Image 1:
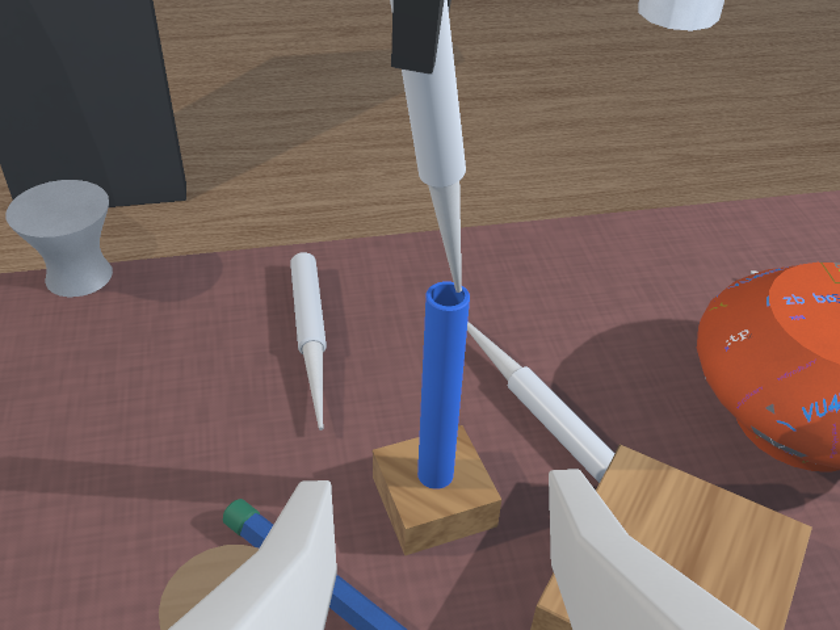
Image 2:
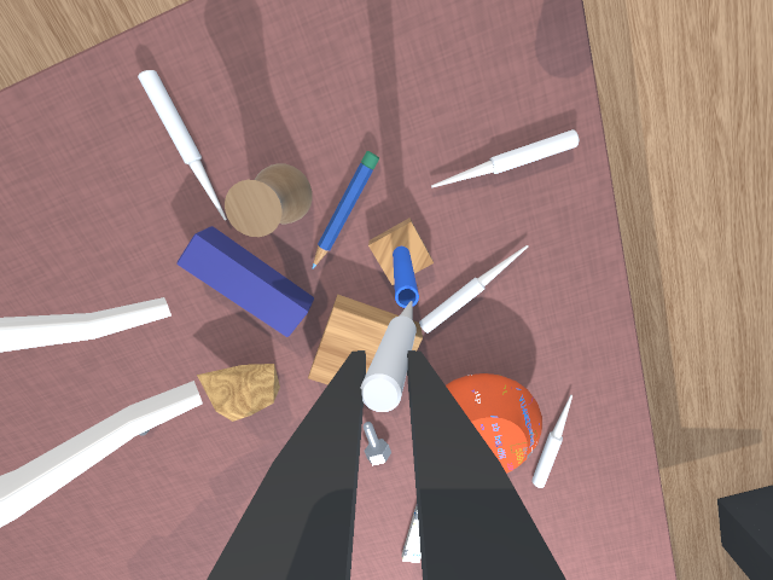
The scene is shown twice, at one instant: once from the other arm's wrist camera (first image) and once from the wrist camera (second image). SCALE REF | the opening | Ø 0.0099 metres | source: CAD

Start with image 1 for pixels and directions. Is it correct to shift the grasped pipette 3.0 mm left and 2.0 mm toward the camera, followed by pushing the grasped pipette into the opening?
No. Swing the grasped pipette's tail end 8 degrees right and 8 degrees away from the camera, pivoting on its tip. Then make that move, and guide it straight in.
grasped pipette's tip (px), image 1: (458, 290)
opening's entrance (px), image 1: (448, 294)
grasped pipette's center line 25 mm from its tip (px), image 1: (450, 228)
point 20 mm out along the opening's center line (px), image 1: (451, 240)
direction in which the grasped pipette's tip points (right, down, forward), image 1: [0.13, 0.64, 0.76]
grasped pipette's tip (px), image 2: (411, 302)
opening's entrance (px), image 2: (407, 297)
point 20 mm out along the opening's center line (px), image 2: (409, 312)
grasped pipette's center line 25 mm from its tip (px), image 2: (406, 315)
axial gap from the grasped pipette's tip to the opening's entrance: 0.3 mm
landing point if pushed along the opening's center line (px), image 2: (411, 302)
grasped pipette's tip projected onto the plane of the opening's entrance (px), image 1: (458, 291)
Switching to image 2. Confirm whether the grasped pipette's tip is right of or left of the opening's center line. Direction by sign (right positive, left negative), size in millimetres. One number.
1.8
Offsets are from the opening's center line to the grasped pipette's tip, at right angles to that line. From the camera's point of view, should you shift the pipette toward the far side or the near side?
The near side
